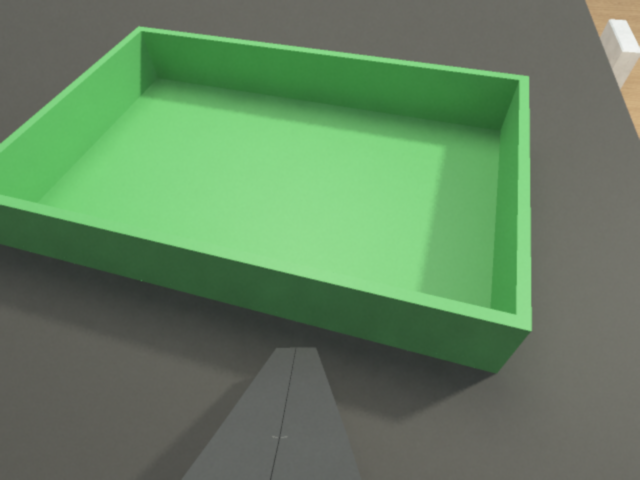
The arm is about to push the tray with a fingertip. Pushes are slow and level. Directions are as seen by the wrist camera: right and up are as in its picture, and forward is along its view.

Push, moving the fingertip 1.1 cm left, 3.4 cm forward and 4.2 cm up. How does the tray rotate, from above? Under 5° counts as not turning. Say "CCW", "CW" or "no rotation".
no rotation

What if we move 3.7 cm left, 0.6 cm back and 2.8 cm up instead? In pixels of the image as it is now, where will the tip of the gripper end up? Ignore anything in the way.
[175, 276]
